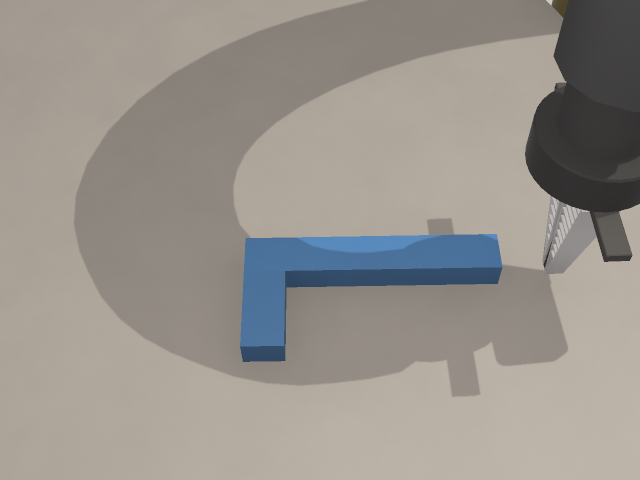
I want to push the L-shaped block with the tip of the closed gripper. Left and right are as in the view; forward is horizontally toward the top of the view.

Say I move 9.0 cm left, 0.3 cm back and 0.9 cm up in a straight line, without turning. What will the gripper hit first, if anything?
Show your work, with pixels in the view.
Path of the gripper's tip: [552, 267] to [416, 264]
Height above the table: 1.0 cm to 1.9 cm
After 3.0 cm, a finger hits the L-shaped block at [499, 253].
Answer: The L-shaped block
